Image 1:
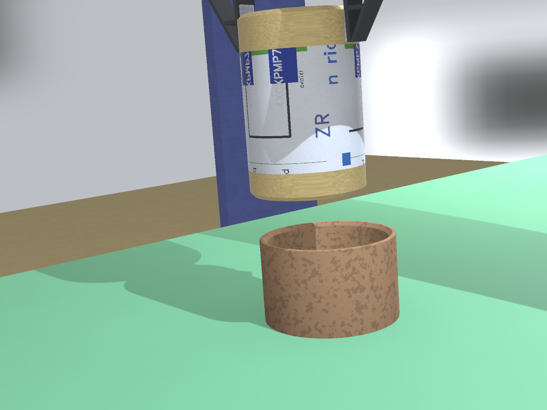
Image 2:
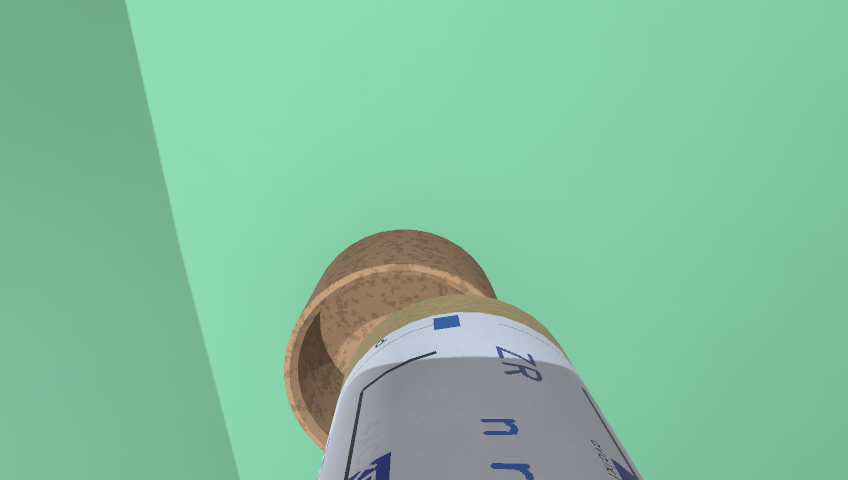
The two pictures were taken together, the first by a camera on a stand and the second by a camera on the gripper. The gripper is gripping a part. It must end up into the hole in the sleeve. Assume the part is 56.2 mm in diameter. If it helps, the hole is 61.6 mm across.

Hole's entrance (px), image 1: x=327, y=234
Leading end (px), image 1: x=308, y=191
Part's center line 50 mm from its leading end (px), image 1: x=301, y=87
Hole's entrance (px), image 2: x=402, y=377
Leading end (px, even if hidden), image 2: x=457, y=400
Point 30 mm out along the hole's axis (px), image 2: x=399, y=440
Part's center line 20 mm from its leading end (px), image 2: x=465, y=452
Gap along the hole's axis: 25 mm
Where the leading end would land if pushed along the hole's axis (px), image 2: x=450, y=354
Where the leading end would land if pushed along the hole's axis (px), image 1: x=311, y=241
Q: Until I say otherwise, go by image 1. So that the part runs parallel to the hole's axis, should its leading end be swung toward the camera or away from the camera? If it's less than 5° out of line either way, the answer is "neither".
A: neither
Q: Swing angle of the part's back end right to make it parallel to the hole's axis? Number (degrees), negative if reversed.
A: 0.0
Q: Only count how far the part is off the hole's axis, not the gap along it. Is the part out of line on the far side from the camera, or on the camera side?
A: On the camera side, 14 mm.
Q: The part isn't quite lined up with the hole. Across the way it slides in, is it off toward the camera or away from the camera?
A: toward
